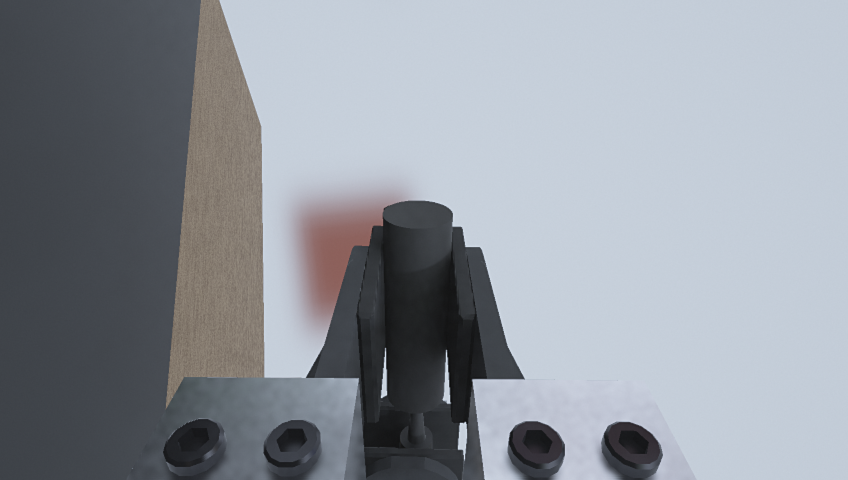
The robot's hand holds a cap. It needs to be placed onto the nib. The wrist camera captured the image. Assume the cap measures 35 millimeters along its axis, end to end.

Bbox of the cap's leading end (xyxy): [386, 372, 444, 414]
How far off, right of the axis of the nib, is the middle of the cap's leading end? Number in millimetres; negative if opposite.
-0.3
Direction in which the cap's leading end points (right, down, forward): [-0.02, 0.89, 0.45]
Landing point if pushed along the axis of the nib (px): (415, 410)
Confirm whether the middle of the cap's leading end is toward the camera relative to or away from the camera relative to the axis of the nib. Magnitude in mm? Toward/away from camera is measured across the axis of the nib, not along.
Toward, 0.3 mm
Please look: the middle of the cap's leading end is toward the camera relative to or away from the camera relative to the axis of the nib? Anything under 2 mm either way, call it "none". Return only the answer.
none
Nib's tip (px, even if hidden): (416, 409)
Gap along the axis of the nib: 4.4 mm
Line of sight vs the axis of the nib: 43°
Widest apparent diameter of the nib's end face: 11 px
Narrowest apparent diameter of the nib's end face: 9 px
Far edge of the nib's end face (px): (416, 404)
